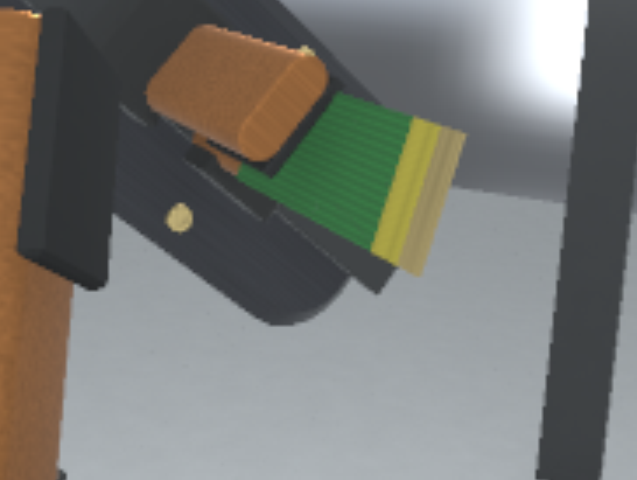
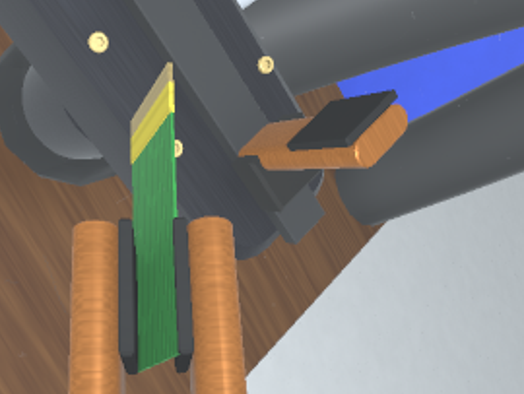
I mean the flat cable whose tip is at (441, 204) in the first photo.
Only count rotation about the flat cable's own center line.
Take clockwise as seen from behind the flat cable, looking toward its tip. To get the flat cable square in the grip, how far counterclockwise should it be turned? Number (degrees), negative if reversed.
23
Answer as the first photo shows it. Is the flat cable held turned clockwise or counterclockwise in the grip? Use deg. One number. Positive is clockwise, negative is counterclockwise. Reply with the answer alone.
-23
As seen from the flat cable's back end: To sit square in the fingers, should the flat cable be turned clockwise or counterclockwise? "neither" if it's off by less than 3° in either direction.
Counterclockwise
